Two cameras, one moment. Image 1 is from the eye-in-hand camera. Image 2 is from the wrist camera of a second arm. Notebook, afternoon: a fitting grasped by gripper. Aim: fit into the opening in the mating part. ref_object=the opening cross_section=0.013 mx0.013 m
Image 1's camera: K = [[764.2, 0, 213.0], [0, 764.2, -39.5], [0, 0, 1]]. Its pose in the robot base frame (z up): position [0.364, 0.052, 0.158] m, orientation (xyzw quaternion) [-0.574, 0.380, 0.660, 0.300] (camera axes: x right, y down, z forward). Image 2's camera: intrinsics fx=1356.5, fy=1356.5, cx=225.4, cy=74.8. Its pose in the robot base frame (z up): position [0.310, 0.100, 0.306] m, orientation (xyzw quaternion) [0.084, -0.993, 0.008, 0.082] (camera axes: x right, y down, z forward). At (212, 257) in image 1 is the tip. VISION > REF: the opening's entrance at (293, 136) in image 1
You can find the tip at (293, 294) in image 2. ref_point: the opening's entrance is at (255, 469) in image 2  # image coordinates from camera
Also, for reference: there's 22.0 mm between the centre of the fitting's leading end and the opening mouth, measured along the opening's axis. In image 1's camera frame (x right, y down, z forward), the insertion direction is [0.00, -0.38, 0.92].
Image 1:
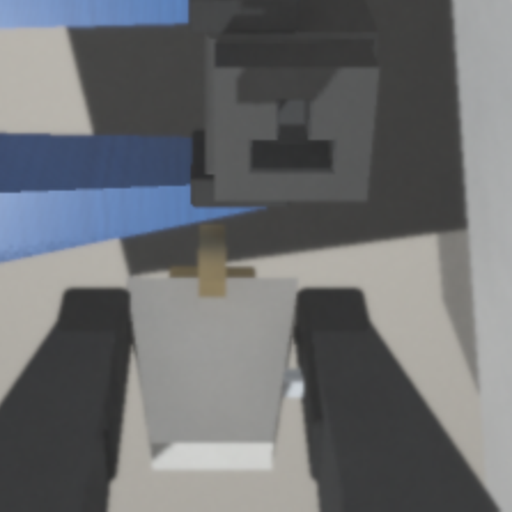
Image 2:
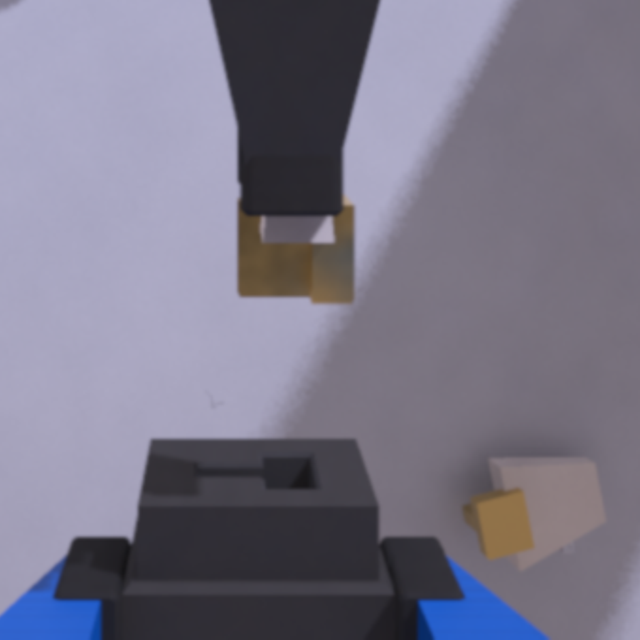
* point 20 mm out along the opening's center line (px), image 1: (308, 226)
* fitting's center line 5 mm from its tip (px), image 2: (293, 245)
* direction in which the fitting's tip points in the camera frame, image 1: [0.00, -0.38, 0.92]
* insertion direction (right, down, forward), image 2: [0.00, 1.00, 0.01]
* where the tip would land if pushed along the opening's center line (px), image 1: (212, 155)
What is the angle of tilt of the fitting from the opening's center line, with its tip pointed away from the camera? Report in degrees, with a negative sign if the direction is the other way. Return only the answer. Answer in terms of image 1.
0
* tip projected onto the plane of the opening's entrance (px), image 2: (292, 507)
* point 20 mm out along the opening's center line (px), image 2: (255, 292)
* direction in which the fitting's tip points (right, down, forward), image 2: [0.00, 1.00, 0.01]
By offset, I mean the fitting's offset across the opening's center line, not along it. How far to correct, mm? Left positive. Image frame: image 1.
-13.0 mm
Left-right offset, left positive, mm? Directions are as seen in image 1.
13.0 mm
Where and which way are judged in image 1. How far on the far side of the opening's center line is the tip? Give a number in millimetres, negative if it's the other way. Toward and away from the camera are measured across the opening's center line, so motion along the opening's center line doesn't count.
+2.5
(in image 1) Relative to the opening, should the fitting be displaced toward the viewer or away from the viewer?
Toward the viewer
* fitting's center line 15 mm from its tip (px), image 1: (212, 354)
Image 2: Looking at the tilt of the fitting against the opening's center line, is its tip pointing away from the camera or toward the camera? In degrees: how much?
0°
